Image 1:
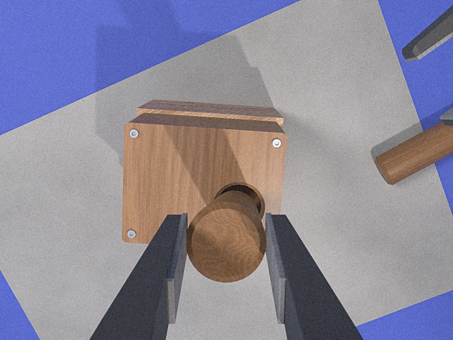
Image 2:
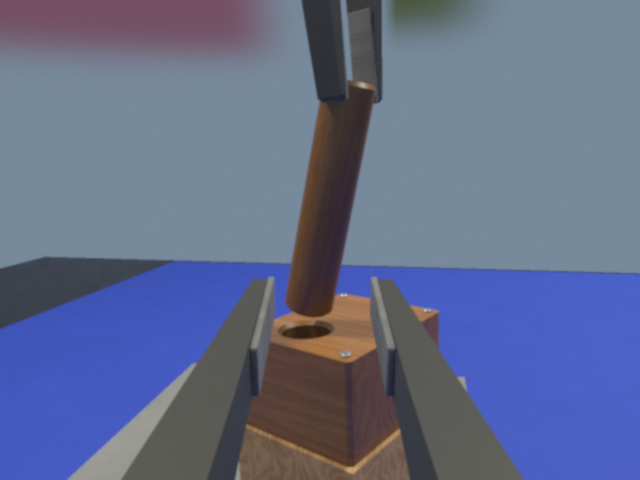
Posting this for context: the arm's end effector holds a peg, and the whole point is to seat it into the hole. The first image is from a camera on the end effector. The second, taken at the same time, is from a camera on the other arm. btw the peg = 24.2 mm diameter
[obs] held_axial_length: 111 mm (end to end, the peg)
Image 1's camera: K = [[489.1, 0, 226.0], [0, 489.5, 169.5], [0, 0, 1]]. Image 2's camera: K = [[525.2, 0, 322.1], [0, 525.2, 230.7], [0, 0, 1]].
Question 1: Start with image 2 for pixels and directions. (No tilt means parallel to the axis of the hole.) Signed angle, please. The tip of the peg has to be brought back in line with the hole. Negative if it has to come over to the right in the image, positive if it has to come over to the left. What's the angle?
-12°

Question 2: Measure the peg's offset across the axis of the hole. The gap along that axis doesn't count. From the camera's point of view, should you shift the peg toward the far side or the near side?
The near side

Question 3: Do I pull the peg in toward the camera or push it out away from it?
Pull it in toward the camera, 2.1 mm.

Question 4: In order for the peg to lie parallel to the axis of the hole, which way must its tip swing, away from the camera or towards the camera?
towards

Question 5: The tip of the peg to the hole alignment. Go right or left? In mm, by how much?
left, 1.3 mm
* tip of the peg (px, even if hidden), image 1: (234, 213)
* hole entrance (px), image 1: (238, 207)
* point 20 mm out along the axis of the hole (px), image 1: (239, 219)
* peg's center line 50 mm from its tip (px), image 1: (231, 222)
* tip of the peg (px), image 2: (308, 308)
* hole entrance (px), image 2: (306, 329)
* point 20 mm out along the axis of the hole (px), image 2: (304, 290)
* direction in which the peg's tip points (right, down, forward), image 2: [-0.18, 0.95, 0.25]
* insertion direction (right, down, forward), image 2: [0.03, 0.99, 0.15]
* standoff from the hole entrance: 10.0 mm
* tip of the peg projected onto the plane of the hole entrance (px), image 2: (308, 327)
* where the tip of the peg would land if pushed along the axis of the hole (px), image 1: (234, 207)

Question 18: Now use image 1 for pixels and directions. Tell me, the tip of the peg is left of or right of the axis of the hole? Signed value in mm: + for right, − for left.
-2.4

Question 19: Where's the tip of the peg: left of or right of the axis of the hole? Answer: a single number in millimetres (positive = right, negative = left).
-2.4

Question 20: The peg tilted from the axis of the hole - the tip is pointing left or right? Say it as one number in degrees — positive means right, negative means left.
1

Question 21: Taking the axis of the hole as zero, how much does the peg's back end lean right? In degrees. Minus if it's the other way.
-1
